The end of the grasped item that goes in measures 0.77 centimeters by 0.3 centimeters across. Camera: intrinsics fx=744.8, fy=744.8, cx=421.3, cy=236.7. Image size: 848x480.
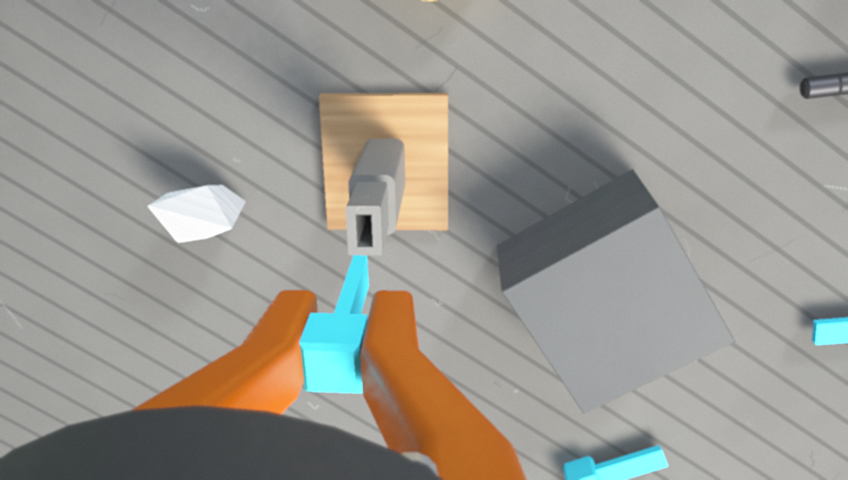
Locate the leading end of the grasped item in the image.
(361, 270)

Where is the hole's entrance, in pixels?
(364, 231)

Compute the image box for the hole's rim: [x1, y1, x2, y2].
[355, 214, 372, 247]

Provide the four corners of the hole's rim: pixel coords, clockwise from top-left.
(355, 214), (371, 214), (372, 247), (357, 247)

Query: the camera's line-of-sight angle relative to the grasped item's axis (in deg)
31.0 deg

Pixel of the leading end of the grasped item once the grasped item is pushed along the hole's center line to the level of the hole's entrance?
(372, 233)

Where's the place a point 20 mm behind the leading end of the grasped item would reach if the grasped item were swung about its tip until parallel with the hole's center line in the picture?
(348, 313)

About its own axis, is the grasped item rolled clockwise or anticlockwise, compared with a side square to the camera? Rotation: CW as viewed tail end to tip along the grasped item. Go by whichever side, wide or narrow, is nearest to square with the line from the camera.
Anticlockwise

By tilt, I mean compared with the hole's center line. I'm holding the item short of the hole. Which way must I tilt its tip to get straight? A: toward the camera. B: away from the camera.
B

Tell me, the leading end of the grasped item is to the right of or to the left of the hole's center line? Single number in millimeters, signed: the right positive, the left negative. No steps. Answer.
2.1
